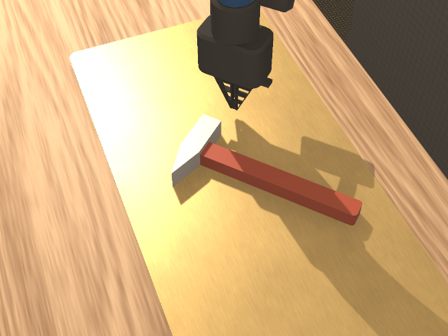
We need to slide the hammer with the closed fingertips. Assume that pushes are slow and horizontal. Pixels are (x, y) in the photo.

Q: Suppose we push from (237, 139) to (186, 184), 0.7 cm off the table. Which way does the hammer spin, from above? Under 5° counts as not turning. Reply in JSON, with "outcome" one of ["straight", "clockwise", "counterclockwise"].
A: {"outcome": "clockwise"}
